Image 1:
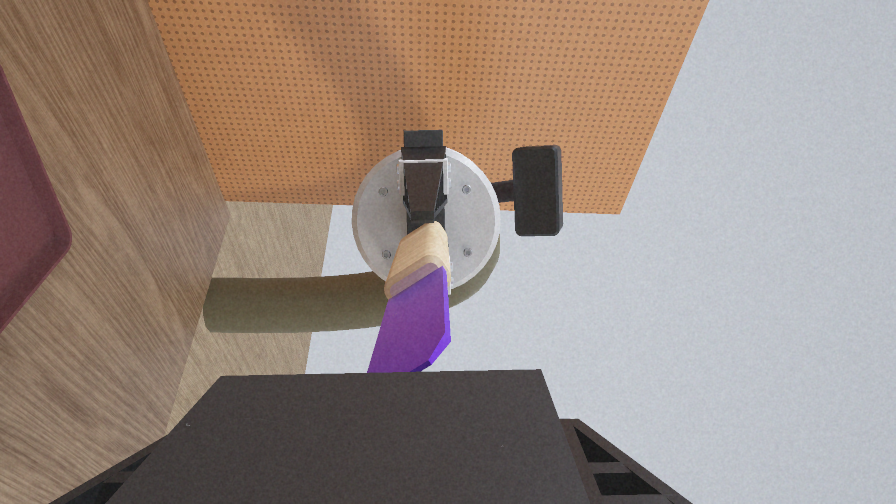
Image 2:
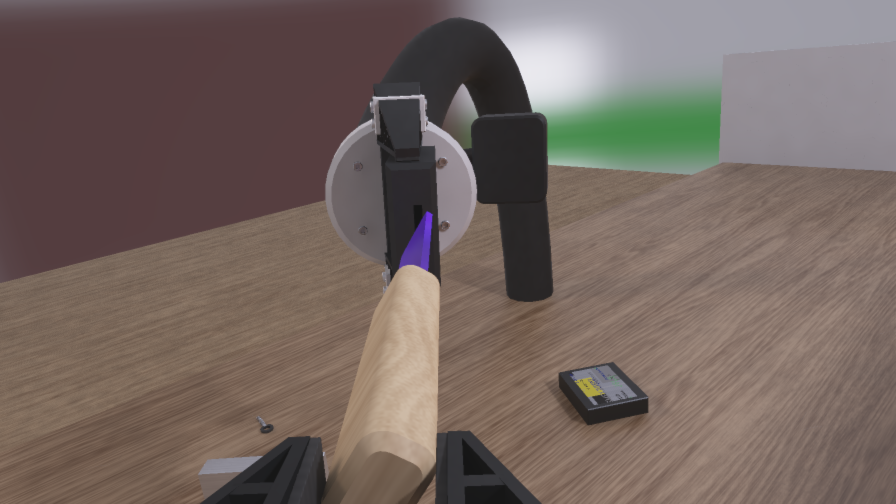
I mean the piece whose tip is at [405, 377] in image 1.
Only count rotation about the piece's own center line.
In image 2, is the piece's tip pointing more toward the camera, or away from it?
away
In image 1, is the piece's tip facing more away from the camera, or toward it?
toward
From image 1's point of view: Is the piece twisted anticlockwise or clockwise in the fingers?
anticlockwise
